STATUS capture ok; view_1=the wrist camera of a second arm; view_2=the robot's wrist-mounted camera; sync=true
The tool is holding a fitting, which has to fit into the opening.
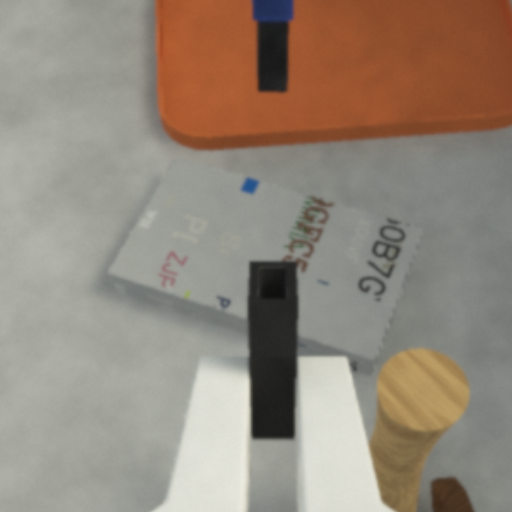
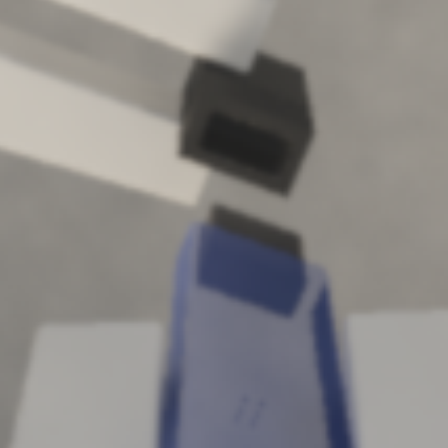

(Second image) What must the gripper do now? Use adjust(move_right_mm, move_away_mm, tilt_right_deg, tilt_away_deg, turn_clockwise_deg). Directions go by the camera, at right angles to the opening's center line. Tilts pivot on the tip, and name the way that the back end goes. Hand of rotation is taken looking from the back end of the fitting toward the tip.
adjust(0.0, 0.0, 0, 0, 0)
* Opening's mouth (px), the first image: [273, 282]
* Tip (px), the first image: [272, 81]
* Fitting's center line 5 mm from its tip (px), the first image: [272, 35]
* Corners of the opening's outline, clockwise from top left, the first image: [259, 266], [286, 266], [287, 298], [258, 298]
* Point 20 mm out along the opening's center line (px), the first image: [273, 145]
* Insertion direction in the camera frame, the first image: [0.00, 0.74, 0.67]
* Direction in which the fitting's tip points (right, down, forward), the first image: [0.00, 0.74, 0.67]
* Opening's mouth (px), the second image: [245, 144]
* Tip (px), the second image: [250, 236]
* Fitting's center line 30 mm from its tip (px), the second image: [255, 383]
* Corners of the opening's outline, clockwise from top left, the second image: [212, 109], [294, 141], [279, 178], [197, 147]
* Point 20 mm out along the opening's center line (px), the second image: [248, 208]
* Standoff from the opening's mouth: 2.8 cm
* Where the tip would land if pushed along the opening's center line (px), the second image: [246, 144]
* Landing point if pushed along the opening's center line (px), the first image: [272, 281]
